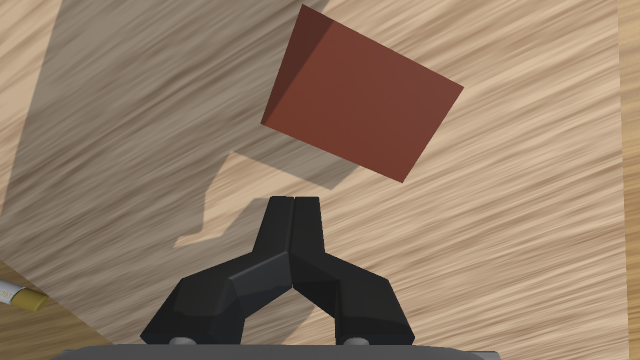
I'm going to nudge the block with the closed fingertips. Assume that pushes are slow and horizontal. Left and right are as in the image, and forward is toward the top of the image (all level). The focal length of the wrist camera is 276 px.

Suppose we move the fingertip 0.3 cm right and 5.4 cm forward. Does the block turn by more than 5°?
Yes
